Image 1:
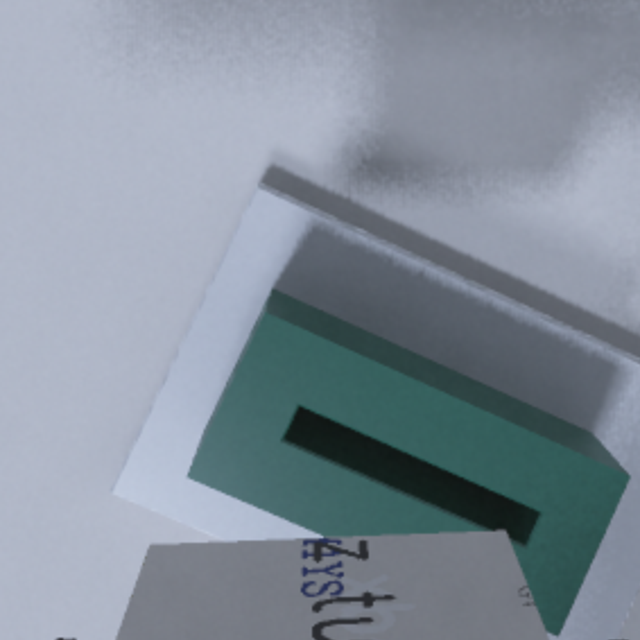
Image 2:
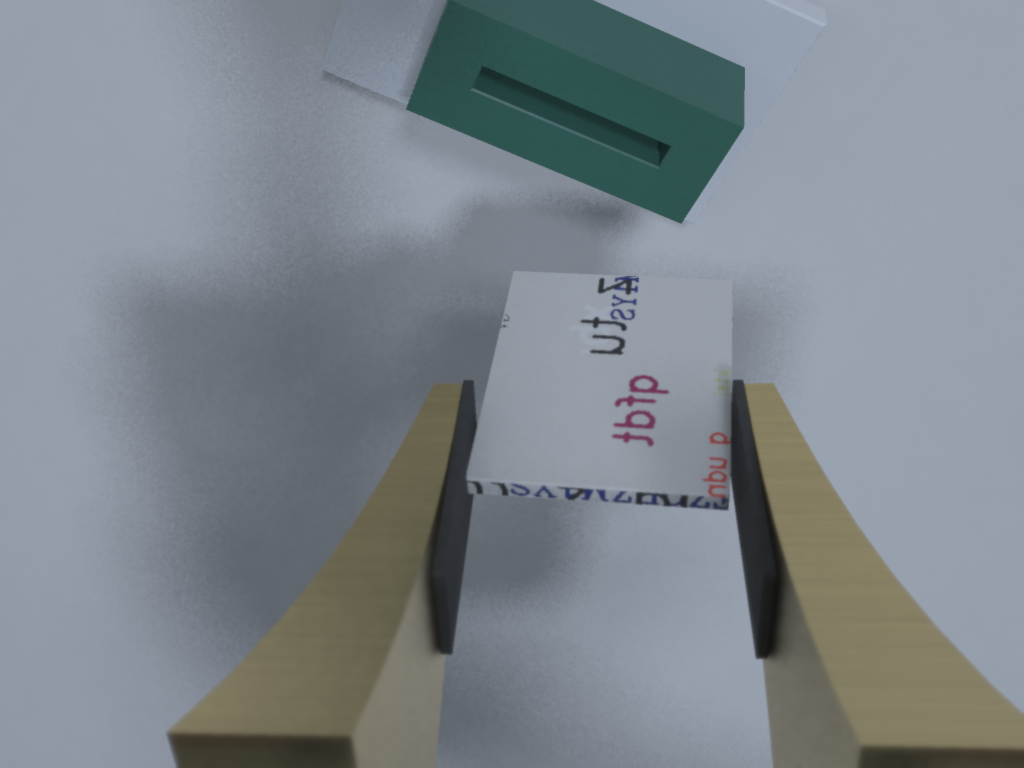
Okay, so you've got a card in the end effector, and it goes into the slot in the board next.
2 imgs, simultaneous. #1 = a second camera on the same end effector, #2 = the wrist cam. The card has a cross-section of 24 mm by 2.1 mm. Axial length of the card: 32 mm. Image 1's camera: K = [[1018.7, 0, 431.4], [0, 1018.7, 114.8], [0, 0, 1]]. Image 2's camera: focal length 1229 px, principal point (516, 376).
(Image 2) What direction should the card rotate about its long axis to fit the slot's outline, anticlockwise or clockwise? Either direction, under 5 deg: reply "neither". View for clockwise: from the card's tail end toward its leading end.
clockwise

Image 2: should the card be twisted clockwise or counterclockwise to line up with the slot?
clockwise

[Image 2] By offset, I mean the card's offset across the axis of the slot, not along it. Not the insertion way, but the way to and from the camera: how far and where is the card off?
3 mm too far from the camera

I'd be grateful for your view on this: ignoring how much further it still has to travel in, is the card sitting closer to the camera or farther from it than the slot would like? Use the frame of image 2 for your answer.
farther

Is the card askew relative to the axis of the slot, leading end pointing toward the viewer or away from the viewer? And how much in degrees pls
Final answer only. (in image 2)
3 deg away
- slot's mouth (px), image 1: (414, 476)
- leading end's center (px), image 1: (330, 551)
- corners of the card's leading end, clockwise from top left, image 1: (150, 543), (505, 529), (504, 558), (150, 573)
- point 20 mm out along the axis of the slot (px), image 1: (439, 569)
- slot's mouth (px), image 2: (572, 118)
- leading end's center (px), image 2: (622, 282)
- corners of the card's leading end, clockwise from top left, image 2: (513, 269), (732, 279), (731, 294), (514, 284)
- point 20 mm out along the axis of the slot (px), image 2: (553, 217)
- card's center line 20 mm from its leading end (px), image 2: (606, 405)
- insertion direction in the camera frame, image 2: [0.14, -0.70, 0.70]
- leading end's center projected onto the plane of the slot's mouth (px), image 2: (637, 148)
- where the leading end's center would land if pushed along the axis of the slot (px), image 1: (327, 435)
